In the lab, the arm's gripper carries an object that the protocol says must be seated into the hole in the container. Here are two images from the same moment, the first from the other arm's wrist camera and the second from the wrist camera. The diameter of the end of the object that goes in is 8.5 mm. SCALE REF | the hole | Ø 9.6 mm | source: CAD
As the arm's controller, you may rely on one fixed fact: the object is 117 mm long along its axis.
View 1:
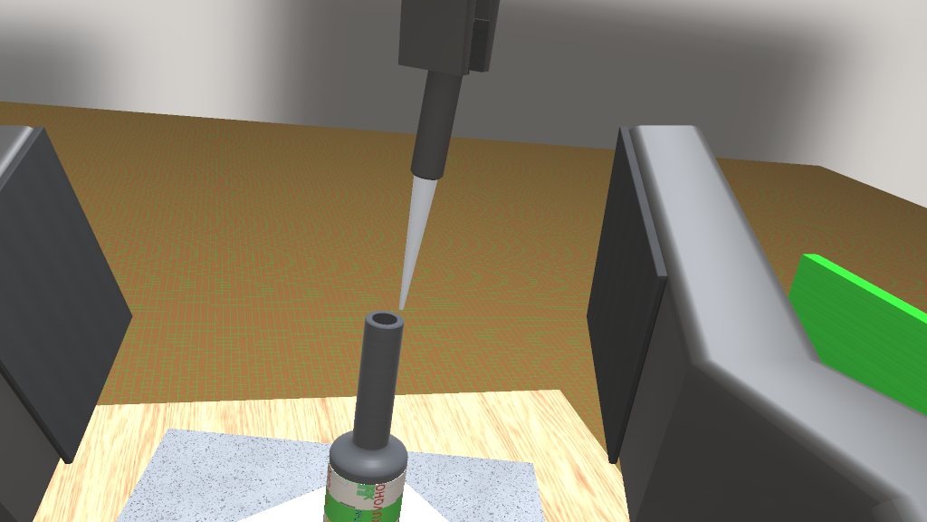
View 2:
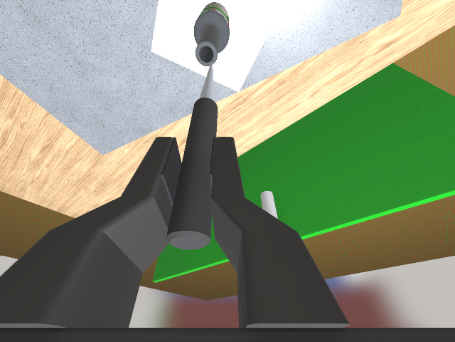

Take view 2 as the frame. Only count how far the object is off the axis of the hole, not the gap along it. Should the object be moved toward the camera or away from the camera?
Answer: toward the camera
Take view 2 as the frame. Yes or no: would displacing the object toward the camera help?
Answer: Yes
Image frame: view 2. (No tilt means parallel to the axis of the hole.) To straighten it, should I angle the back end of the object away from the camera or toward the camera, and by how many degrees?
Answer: Toward the camera, 3.2 degrees
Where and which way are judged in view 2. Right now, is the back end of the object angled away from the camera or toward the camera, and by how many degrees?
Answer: Away from the camera, 3.2 degrees
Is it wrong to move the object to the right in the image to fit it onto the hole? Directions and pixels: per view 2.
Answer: Yes
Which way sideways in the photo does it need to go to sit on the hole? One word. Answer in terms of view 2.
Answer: left
